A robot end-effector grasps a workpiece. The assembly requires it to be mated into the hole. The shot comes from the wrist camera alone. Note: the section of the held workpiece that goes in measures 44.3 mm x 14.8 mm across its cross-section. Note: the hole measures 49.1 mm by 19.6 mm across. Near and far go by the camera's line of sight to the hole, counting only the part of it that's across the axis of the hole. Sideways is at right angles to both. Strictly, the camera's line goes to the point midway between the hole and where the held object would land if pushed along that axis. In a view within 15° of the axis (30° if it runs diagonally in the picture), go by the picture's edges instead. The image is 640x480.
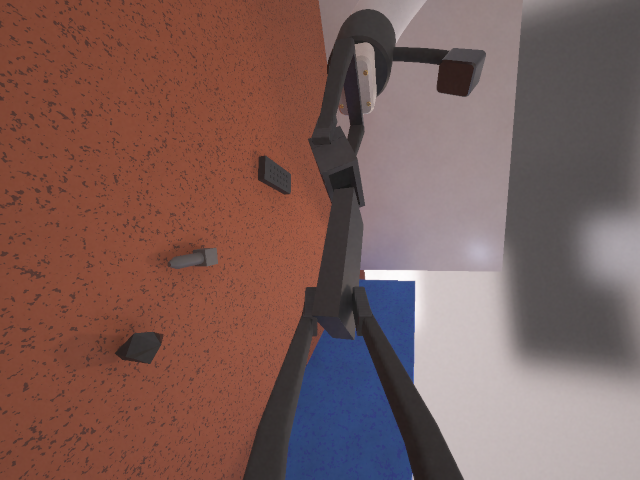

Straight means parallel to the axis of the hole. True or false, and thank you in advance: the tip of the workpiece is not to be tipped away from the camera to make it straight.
True
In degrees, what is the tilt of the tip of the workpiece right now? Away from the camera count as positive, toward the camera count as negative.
+10°
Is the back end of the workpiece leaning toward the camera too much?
Yes
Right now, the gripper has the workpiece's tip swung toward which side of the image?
Right
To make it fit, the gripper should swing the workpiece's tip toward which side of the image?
Left
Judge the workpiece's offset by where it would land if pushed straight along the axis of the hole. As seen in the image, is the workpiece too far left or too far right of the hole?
Too far left
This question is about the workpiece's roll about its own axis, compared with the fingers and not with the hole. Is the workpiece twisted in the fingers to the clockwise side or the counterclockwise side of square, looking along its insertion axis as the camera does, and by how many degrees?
the counterclockwise side, 17 degrees
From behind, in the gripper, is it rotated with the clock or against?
against
